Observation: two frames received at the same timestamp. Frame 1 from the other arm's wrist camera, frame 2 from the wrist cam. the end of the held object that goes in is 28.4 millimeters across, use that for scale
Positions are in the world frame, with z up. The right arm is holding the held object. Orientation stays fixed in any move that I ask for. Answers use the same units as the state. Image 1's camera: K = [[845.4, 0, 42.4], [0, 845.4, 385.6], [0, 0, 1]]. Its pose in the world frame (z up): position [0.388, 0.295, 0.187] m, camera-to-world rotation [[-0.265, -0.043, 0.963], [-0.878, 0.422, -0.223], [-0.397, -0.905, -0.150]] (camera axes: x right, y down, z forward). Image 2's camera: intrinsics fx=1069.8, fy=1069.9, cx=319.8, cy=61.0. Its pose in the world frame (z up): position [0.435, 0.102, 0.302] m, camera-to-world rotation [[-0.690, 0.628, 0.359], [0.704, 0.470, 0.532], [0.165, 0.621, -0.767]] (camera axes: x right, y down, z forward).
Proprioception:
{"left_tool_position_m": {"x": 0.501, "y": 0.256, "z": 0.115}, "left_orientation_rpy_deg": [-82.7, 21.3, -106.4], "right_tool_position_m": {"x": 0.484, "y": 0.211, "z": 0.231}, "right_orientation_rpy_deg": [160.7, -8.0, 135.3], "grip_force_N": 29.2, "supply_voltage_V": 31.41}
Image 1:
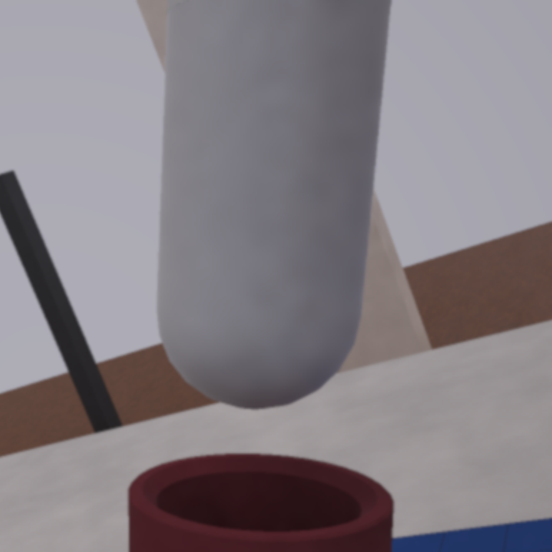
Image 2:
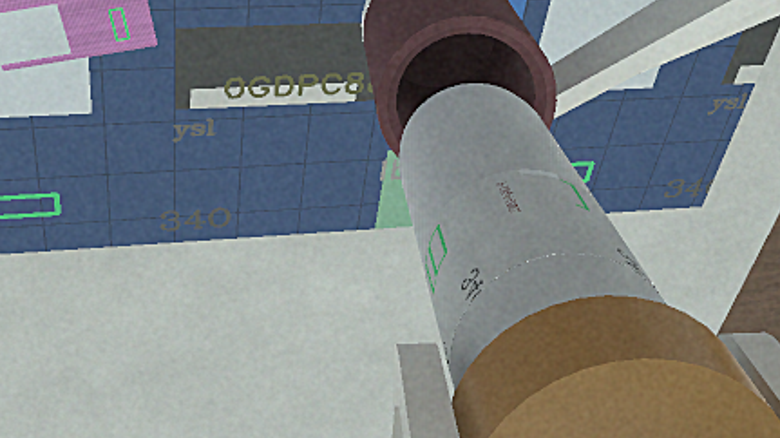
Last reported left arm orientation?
[-82.7, 21.3, -106.4]

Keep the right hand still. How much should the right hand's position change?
{"x": 0.000, "y": 0.000, "z": 0.000}
